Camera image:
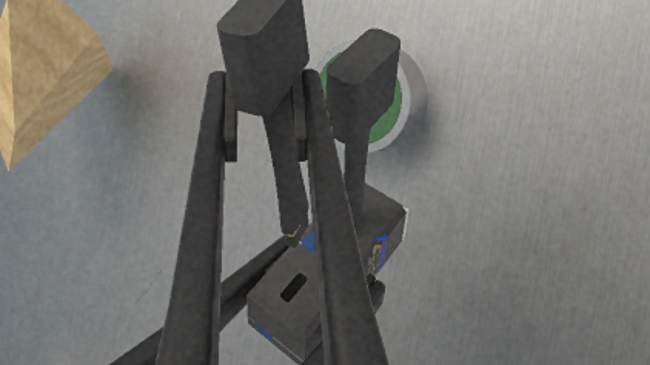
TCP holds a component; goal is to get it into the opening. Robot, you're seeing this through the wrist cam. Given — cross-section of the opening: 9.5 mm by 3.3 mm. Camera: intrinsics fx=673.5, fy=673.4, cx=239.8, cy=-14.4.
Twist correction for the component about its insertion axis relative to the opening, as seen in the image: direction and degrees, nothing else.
clockwise 11.2°

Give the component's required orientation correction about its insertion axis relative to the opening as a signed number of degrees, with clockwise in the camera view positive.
11.2°

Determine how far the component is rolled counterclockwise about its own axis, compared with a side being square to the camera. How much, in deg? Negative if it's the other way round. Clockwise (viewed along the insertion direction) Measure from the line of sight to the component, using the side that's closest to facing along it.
-33.7

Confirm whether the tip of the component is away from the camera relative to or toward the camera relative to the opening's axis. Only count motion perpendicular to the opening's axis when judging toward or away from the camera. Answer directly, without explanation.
Away

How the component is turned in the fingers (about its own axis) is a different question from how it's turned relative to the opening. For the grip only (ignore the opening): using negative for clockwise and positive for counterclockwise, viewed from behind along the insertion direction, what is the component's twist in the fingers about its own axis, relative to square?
-29.3°

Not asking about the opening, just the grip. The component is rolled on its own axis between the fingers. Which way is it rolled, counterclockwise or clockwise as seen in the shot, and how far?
Clockwise, 29.3°

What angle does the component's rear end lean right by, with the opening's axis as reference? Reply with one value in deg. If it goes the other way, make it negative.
-6.8

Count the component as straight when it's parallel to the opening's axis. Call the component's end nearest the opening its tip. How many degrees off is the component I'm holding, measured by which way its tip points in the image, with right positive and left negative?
6.8°

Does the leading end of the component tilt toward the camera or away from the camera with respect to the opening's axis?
Toward

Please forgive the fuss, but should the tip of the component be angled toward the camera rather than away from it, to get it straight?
No

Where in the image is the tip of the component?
(297, 234)

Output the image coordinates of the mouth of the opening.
(293, 287)

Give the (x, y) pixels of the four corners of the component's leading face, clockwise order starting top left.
(300, 220), (309, 223), (295, 248), (285, 245)

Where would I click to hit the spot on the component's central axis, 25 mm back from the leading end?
(286, 164)

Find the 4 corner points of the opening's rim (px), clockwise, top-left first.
(299, 271), (309, 278), (288, 303), (278, 296)

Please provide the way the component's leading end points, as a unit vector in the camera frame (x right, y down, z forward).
[0.15, 0.85, 0.51]

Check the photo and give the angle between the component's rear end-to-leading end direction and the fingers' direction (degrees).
93.3

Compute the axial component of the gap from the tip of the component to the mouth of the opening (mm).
22.2

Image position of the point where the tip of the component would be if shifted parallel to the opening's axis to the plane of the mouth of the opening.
(297, 283)

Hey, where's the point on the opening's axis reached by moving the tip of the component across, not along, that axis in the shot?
(294, 237)
